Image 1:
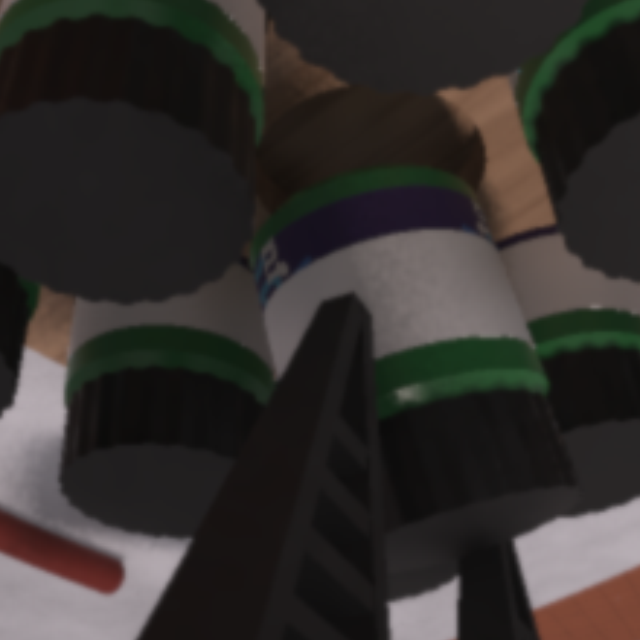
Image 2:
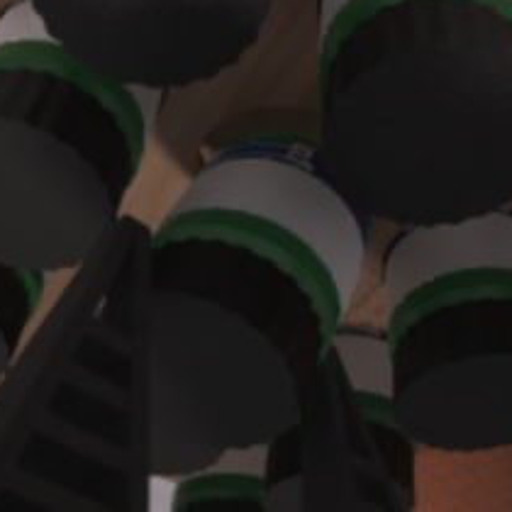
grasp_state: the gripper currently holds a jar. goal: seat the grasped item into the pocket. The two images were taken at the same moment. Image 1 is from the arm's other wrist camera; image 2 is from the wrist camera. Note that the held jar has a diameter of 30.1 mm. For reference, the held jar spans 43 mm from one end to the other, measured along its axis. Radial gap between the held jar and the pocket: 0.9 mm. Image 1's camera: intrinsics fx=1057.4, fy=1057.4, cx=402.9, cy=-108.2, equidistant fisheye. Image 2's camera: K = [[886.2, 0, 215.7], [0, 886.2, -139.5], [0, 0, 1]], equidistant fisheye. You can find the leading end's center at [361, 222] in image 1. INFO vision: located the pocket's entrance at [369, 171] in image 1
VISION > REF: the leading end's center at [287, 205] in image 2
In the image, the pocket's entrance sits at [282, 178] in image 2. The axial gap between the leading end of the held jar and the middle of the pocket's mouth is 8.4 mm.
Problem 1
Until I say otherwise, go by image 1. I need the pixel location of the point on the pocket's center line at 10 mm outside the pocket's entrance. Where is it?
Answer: [376, 226]
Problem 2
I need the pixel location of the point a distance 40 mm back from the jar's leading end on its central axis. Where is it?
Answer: [452, 509]
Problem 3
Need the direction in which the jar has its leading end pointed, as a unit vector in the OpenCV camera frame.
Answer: [-0.27, -0.65, 0.71]
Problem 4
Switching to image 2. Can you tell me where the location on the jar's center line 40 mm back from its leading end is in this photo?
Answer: [198, 360]
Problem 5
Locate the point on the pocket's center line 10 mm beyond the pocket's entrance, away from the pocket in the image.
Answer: [278, 217]
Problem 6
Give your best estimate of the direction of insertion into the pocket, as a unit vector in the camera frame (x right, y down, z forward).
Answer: [0.13, -0.33, 0.93]
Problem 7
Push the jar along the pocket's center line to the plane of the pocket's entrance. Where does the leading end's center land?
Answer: [290, 173]
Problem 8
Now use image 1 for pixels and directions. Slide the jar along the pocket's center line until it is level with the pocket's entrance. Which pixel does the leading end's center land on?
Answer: [356, 176]
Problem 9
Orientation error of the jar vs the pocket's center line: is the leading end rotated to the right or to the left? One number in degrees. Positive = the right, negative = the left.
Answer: -10
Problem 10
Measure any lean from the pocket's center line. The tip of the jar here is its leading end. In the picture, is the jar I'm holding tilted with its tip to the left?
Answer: Yes
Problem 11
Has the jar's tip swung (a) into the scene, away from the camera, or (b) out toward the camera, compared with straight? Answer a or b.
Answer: b
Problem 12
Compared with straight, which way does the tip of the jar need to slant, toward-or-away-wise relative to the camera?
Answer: Away from the camera
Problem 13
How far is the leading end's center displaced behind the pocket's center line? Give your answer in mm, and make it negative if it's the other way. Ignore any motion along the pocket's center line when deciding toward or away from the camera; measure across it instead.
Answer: 0.8
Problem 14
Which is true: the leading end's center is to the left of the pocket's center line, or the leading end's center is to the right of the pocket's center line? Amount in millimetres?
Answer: Left, 1.9 mm
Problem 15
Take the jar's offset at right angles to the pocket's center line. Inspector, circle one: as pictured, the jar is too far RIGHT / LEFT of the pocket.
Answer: Left
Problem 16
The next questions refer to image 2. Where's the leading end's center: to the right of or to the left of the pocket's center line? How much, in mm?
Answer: Right, 1.4 mm
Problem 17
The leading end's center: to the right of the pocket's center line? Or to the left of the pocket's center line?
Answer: Right
